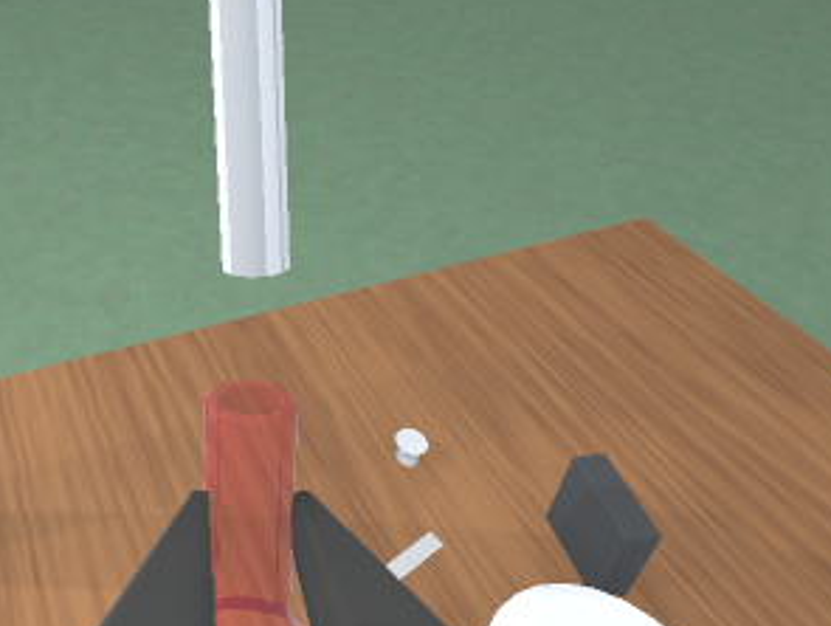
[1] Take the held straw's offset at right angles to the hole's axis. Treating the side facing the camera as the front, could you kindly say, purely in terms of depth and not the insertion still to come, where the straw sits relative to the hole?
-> In front of it
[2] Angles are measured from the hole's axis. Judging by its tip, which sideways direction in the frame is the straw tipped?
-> Right
